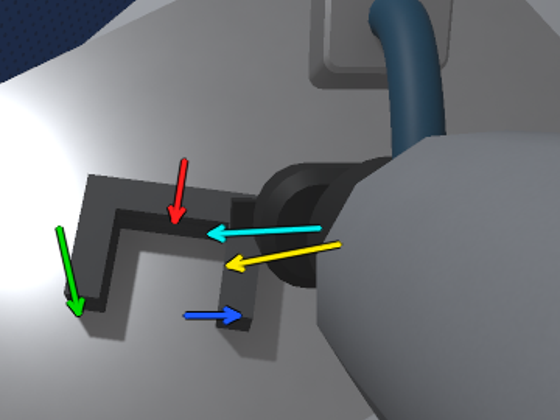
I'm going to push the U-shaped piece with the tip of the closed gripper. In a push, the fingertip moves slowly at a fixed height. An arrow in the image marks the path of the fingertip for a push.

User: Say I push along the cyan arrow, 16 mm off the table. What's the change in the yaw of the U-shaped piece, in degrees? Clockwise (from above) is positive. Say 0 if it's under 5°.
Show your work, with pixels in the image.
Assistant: The push goes from (319, 228) to (210, 234).
In the image, it goes mostly left.
The center of mass is at (170, 240).
The push's line passes through the center of mass.
Pushing left, through the center of mass, slides it with almost no turn.
Answer: 0
